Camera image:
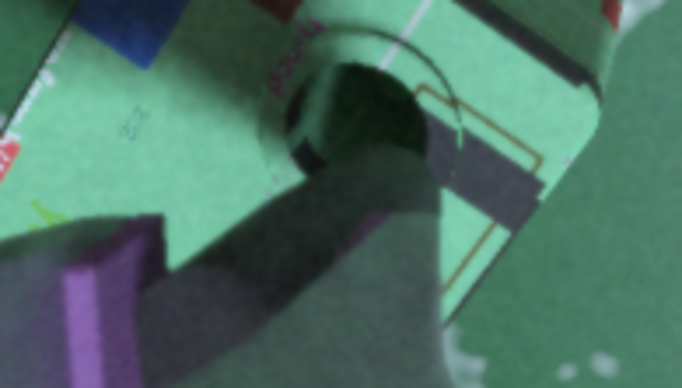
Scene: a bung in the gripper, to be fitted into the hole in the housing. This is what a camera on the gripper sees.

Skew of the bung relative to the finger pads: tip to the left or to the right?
Right

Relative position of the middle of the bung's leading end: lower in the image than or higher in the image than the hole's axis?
Lower

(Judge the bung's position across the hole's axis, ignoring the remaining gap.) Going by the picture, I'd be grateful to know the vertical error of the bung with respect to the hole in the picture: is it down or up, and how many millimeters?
Down, 4 mm

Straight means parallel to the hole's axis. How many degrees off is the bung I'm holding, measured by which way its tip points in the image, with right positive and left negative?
8.1°
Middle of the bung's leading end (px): [387, 199]
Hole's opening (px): [356, 133]
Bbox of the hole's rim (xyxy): [284, 62, 428, 202]
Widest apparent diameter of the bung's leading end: 117 px
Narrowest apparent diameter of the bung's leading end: 102 px
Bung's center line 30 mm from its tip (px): [258, 327]
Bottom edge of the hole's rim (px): [360, 201]
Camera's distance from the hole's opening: 14.8 cm
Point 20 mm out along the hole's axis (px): [306, 197]
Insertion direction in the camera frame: [0.08, -0.31, 0.95]
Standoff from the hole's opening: 0.010 m
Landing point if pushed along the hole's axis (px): [405, 168]
